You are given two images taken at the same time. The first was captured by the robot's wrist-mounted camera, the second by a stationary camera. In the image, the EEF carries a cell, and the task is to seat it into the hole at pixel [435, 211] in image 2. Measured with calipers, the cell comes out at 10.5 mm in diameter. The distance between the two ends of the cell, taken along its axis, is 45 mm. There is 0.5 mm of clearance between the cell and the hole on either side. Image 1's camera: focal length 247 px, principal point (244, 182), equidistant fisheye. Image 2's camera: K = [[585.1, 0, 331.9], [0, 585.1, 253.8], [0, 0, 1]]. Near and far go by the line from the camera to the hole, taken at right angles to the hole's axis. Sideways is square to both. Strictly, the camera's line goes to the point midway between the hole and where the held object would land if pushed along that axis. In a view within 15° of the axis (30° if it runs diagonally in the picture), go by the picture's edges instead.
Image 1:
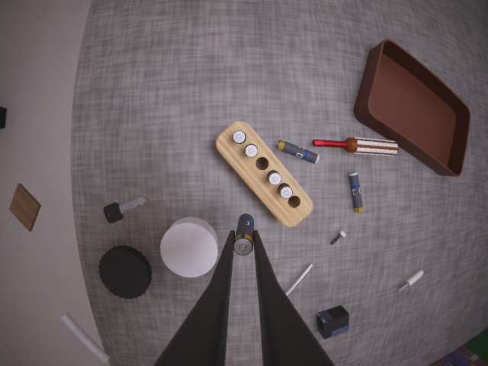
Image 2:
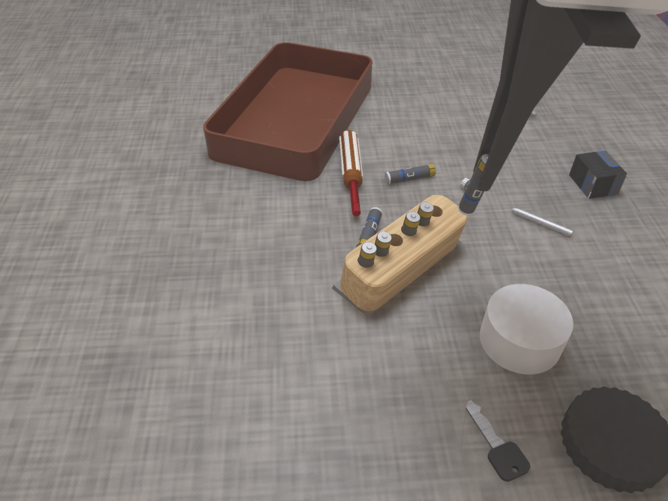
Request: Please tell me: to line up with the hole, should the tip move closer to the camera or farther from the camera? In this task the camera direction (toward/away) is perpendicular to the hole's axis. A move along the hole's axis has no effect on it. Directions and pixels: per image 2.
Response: Farther
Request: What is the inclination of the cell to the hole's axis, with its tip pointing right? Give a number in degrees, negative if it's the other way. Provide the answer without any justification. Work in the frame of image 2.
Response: -2
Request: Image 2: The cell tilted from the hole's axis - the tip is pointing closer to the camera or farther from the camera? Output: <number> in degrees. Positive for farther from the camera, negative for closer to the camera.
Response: 1
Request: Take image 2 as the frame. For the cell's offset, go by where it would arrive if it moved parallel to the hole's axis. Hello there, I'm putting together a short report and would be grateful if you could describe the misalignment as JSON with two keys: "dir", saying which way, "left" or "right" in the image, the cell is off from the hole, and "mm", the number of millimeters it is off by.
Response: {"dir": "right", "mm": 19}
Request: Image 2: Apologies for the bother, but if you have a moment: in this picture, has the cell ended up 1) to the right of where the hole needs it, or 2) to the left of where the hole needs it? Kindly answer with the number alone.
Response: 1
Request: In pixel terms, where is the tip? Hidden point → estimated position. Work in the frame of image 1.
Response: (246, 219)
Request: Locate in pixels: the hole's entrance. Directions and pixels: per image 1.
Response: (294, 201)
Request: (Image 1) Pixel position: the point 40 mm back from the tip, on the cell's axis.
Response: (243, 243)
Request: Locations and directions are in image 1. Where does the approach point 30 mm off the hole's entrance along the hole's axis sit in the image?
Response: (301, 210)
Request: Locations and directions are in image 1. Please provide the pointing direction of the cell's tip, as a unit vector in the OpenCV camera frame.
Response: [0.05, -0.18, 0.98]
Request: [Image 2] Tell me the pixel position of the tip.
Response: (465, 209)
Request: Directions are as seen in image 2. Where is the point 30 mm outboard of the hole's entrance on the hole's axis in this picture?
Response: (445, 182)
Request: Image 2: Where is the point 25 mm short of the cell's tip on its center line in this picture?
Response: (478, 182)
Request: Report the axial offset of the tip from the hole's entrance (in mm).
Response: 48 mm
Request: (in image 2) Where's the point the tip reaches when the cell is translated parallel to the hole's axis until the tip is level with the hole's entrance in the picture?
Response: (445, 256)
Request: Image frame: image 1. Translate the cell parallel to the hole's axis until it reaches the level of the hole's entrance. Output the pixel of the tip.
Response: (246, 203)
